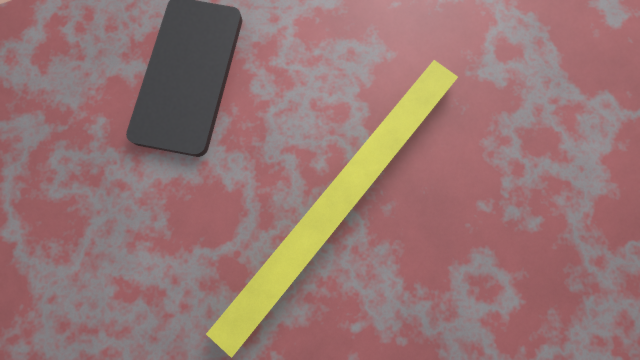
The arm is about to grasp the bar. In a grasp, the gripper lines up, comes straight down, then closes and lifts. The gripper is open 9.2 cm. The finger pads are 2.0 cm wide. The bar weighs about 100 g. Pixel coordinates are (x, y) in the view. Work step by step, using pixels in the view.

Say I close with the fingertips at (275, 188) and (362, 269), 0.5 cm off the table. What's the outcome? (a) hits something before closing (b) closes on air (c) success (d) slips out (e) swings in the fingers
Way in: clear.
The fingers overlap it by 1.2 cm from their tips.
Width at the pads: 2.4 cm
Once gripped, the pads press on it head-on.
Weight: about 100 g
Center of mass: (341, 197), 3.0 cm horizontally from the middle of where it's gripped
The pads can hold that.
Answer: c
